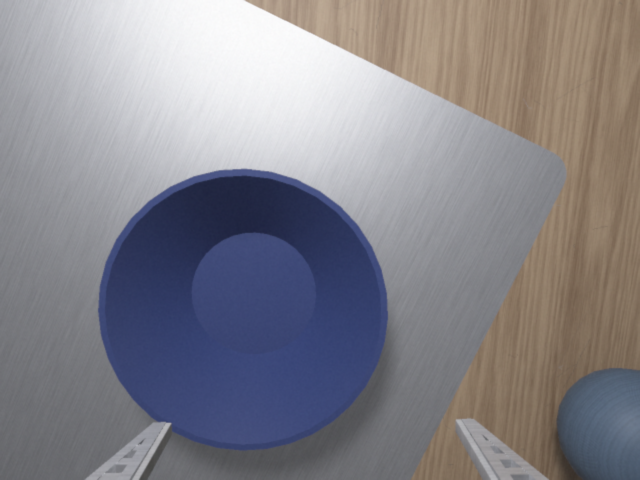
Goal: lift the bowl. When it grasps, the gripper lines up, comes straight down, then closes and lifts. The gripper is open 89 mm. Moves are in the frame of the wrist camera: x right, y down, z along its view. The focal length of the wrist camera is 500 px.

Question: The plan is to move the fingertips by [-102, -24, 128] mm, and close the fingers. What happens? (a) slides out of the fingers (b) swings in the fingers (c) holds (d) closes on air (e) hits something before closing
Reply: b

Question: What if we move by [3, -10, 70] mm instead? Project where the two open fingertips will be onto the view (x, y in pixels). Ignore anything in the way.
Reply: [223, 348] and [419, 347]

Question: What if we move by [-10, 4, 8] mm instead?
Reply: [149, 430] and [419, 427]

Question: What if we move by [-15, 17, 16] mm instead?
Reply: [141, 461] and [398, 458]
